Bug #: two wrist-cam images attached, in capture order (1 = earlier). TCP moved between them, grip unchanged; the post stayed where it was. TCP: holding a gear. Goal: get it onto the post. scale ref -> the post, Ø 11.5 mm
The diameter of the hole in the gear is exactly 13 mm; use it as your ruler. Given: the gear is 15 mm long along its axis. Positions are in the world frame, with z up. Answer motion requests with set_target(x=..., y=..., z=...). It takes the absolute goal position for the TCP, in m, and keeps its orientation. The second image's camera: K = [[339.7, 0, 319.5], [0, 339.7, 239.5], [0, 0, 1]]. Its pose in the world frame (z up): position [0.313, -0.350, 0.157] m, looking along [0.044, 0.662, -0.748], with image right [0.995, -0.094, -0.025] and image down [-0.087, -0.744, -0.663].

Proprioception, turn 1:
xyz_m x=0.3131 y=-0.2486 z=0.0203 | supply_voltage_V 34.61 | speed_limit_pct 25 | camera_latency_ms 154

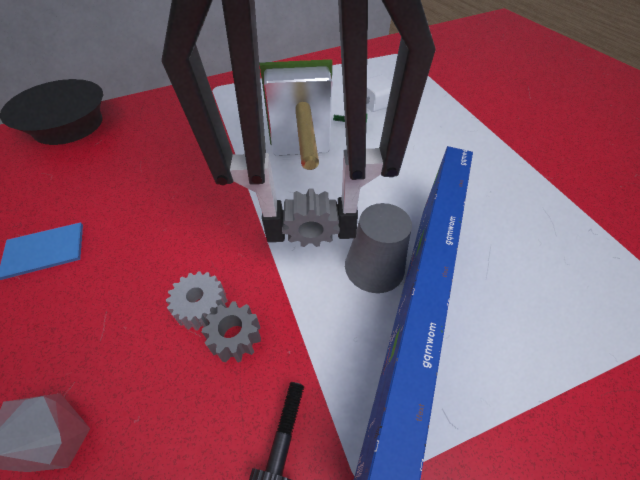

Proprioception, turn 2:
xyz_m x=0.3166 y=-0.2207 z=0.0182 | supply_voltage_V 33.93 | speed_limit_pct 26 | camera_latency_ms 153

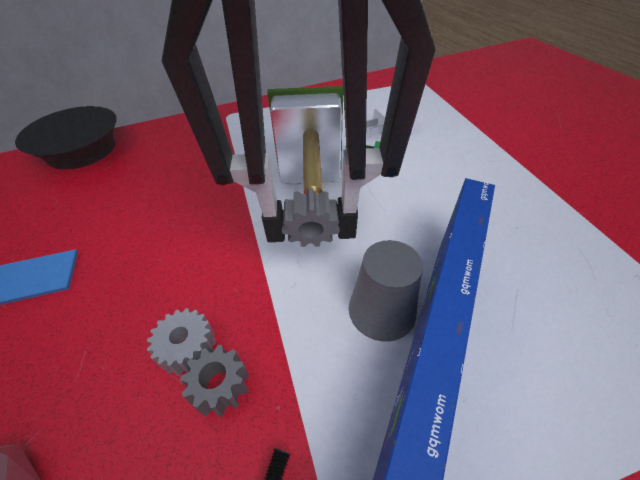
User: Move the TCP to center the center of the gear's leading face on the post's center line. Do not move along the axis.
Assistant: set_target(x=0.3185, y=-0.2208, z=0.0132)
